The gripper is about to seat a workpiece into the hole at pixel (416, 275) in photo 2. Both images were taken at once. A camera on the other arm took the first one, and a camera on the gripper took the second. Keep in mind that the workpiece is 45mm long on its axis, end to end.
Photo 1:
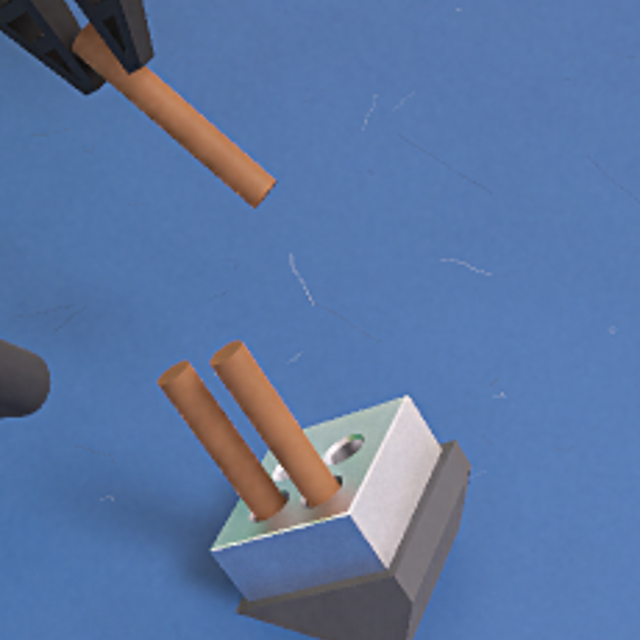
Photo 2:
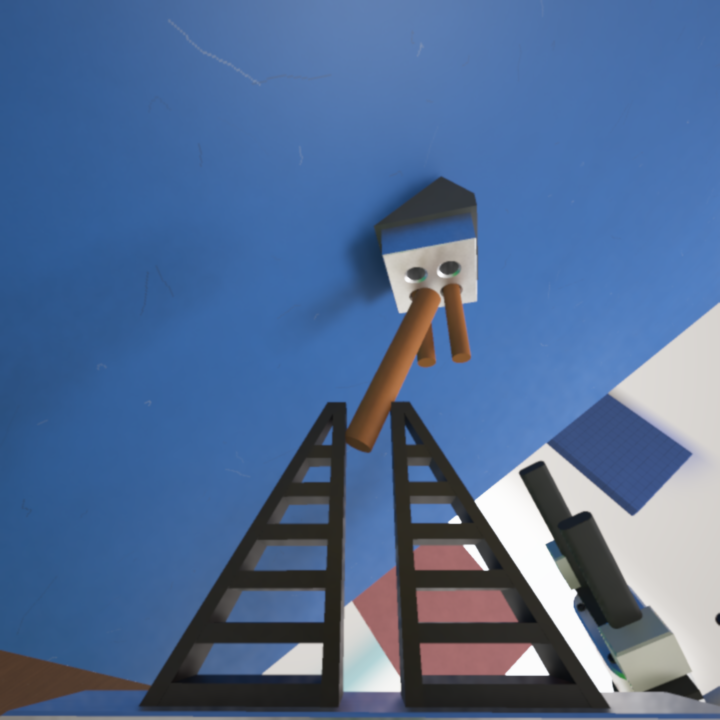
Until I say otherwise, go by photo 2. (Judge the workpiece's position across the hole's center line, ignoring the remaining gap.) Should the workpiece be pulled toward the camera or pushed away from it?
pushed
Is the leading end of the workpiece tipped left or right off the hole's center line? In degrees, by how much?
25° right
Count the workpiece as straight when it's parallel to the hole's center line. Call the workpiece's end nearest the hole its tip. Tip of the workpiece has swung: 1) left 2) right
2
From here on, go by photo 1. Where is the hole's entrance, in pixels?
(292, 465)
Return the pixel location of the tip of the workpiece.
(265, 195)
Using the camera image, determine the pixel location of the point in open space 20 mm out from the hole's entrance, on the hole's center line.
(237, 385)
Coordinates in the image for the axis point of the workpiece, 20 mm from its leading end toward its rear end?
(186, 125)
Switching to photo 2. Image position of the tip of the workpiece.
(428, 296)
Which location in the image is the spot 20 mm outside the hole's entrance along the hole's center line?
(419, 316)
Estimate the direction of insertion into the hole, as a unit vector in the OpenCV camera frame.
[0.00, -0.85, 0.52]
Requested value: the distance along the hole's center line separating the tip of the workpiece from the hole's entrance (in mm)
40.1
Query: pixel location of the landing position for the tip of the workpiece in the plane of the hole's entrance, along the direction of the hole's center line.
(417, 199)
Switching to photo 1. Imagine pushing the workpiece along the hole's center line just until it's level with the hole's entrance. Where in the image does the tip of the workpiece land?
(367, 358)
